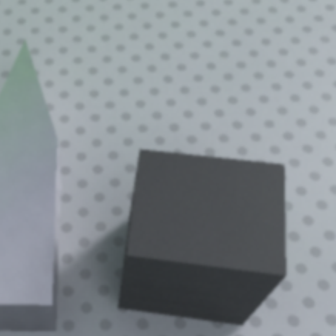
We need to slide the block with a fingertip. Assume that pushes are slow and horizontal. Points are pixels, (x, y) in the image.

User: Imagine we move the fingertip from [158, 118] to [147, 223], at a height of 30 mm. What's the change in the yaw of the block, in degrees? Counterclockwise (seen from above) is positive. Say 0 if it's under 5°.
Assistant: 41
